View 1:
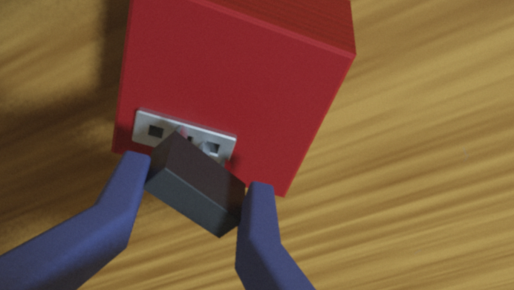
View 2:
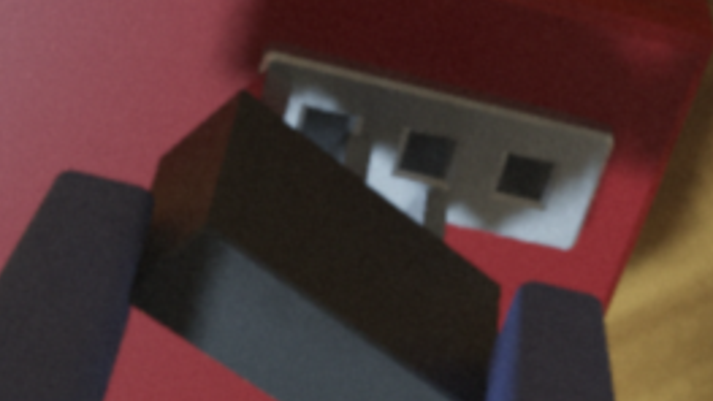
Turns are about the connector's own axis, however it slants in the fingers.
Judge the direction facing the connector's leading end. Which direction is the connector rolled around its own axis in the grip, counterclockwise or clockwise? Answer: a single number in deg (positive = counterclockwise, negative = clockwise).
29
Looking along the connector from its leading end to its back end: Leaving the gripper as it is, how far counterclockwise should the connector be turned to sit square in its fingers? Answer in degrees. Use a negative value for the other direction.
-29
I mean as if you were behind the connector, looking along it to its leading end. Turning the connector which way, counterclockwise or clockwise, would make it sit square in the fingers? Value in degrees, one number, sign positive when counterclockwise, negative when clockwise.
29
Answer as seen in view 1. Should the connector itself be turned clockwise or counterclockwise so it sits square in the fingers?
counterclockwise
